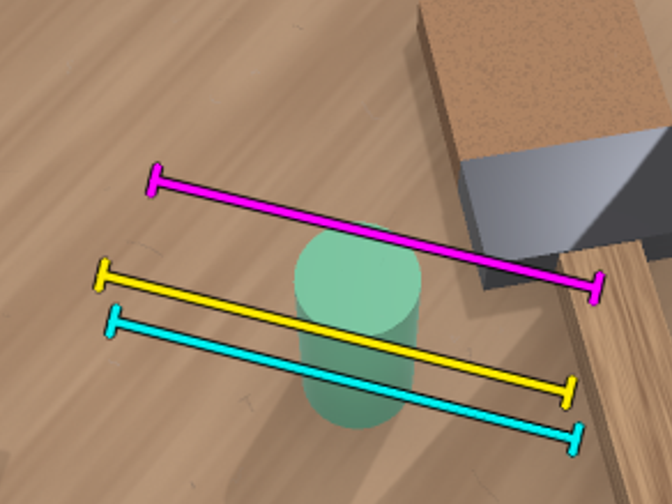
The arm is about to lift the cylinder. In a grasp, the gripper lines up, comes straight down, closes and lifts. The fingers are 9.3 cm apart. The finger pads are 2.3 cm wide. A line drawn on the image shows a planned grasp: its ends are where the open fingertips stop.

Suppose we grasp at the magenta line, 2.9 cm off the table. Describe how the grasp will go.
It slips out as the fingers close.
